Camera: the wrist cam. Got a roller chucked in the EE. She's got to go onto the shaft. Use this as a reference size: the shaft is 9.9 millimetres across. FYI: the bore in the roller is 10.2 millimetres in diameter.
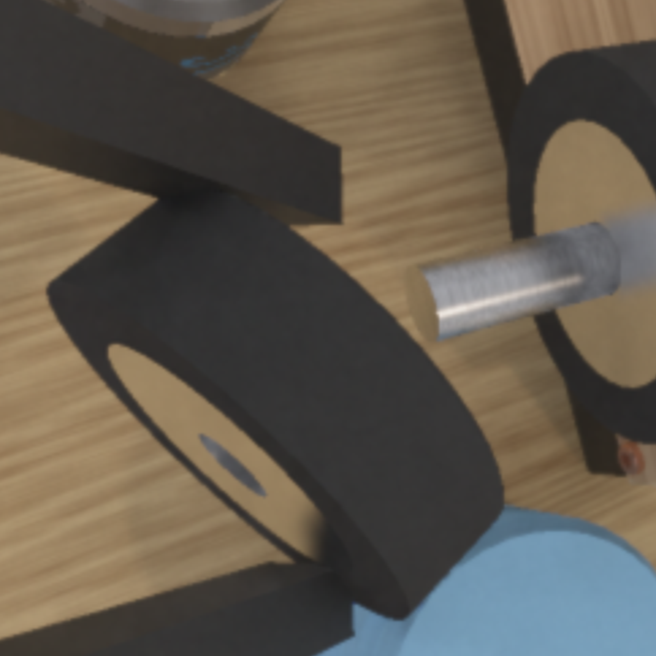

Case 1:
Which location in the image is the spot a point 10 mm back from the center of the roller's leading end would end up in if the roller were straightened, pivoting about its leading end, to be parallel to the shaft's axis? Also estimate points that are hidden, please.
[257, 389]

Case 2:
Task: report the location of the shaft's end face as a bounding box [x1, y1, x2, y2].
[404, 264, 439, 342]

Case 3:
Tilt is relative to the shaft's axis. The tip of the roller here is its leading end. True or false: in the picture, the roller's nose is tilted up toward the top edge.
True

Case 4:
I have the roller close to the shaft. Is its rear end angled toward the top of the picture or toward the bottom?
Bottom

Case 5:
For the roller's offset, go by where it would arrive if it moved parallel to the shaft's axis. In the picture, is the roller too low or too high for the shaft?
It's too low in the picture.

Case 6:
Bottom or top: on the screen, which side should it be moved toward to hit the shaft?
top

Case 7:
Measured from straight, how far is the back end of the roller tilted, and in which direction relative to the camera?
4°, toward the camera

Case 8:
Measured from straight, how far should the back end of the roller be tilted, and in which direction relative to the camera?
4°, away from the camera

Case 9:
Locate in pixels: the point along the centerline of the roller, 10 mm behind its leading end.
[279, 423]

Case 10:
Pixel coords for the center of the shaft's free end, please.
[421, 304]

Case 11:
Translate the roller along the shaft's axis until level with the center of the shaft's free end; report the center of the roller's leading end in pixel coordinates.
[428, 342]

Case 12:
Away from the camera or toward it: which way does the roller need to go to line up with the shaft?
toward

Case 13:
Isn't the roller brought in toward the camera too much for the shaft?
No

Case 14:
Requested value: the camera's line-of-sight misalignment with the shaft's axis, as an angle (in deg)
70

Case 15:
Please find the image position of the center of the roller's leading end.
[339, 367]
